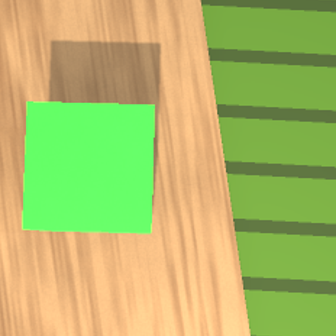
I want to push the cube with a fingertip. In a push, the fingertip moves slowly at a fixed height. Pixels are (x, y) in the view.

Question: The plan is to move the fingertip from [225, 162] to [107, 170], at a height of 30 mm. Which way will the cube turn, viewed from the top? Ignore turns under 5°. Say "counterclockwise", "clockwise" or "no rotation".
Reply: no rotation
